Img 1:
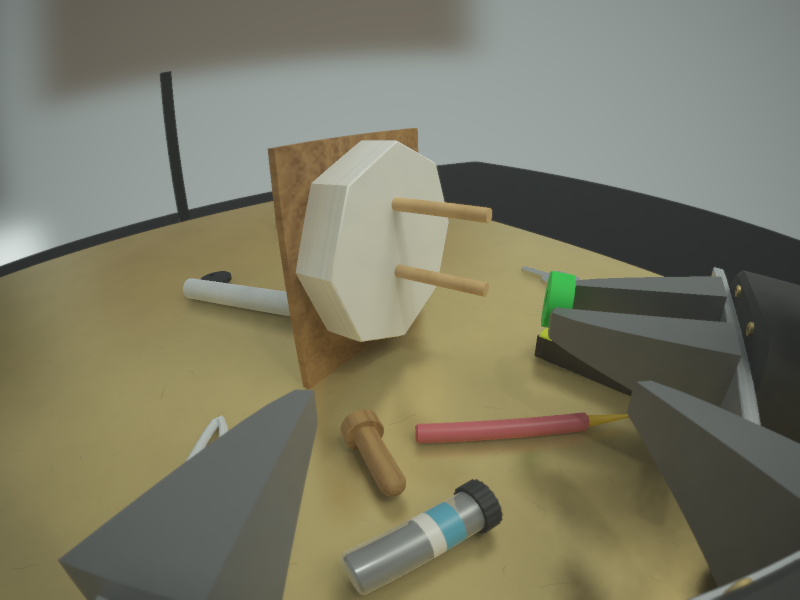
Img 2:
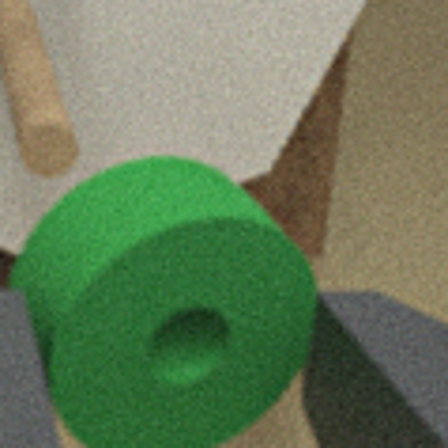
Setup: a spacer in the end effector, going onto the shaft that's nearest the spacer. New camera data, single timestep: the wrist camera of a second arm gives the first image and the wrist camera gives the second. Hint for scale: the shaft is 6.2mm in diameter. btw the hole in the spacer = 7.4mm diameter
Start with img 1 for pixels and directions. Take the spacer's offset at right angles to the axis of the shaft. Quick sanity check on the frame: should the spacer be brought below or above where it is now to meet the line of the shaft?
Below

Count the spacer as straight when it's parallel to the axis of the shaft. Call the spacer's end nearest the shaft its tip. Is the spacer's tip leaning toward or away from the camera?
It's leaning toward the camera.

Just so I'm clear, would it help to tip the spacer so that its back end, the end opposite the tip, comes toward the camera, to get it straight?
Yes

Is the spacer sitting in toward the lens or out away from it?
out

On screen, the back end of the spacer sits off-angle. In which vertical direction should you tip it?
Down

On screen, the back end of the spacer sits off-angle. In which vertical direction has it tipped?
Up
